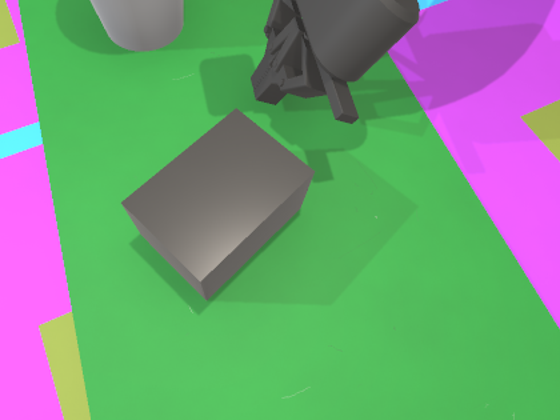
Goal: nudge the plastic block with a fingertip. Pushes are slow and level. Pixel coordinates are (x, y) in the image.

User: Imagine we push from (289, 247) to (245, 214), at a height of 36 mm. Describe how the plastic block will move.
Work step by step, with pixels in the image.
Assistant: In the image, it goes mostly left.
The center of mass is at (221, 205). Projected to the push's height, it's at (220, 195).
The push's line passes through the center of mass.
Pushing left, through the center of mass, slides it with almost no turn.
Answer: It slides along with almost no turn.
